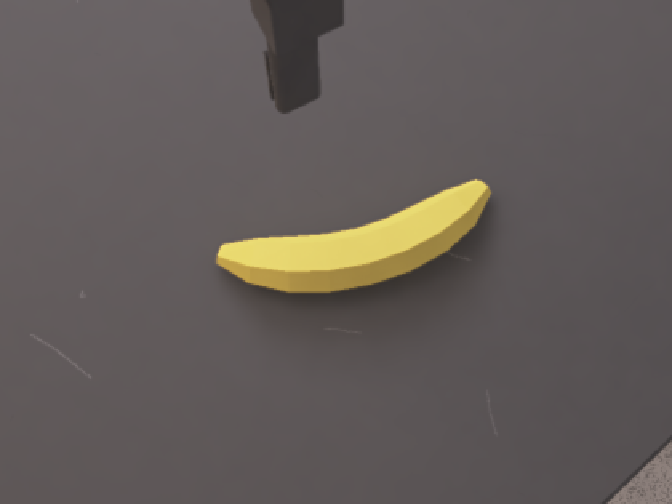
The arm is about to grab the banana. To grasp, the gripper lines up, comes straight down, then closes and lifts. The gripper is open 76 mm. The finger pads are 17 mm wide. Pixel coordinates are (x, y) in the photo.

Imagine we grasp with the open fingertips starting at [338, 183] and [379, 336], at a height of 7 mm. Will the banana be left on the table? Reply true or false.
false
